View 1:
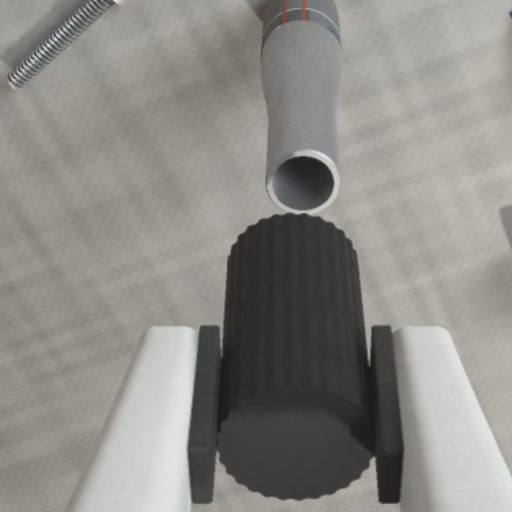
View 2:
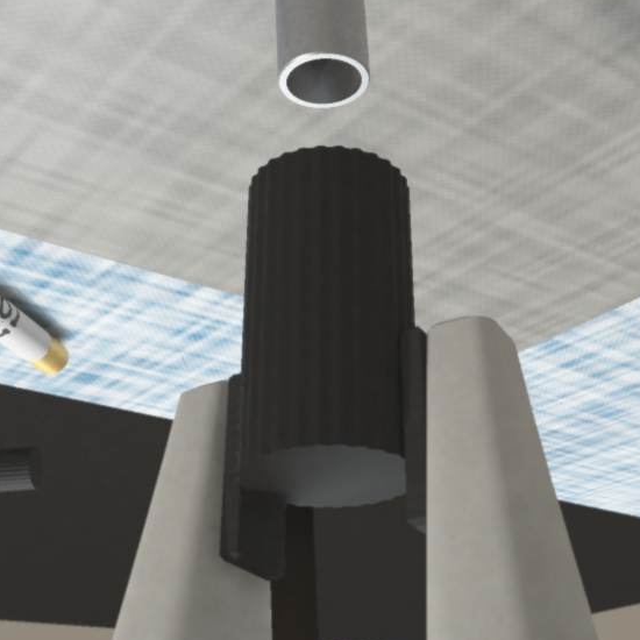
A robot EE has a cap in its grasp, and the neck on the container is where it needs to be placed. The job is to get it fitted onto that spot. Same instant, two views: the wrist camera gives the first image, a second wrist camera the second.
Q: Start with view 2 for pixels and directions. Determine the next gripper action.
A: Swing the cap's back end 3° right and 3° away from the camera, pivoting on its leading end. Shift the cap 3.3 mm away from the camera. Then guide it straight on.
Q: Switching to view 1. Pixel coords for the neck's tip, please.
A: x=303, y=183
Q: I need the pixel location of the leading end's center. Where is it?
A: x=292, y=266
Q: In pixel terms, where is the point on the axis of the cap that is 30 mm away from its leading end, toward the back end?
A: x=296, y=442
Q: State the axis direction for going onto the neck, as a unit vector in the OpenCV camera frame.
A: [0.00, -0.49, 0.87]
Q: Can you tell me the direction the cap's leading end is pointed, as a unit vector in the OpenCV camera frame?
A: [-0.01, -0.55, 0.83]
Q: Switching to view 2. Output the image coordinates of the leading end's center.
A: x=329, y=192
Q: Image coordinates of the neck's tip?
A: x=324, y=81
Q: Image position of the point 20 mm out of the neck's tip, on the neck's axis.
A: x=332, y=239
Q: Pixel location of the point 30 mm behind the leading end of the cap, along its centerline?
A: x=329, y=473
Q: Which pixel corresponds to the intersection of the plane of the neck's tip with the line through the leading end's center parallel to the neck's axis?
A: x=322, y=63
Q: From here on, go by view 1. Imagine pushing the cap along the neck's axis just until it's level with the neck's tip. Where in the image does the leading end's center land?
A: x=292, y=202
